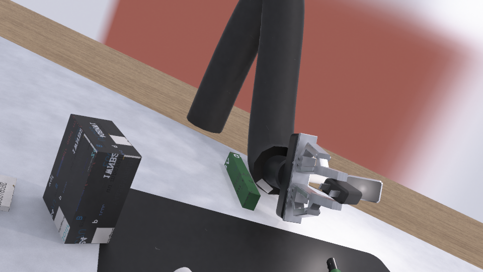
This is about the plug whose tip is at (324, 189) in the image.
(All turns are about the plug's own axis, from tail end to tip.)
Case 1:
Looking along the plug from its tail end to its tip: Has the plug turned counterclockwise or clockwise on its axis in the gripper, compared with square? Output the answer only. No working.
counterclockwise
